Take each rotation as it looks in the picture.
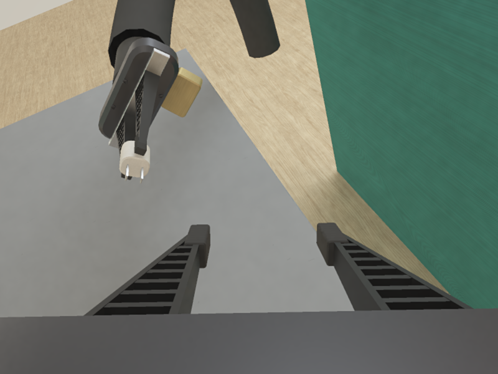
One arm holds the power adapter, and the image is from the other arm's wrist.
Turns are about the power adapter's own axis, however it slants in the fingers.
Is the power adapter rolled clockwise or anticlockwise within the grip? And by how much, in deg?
Anticlockwise, 9 deg
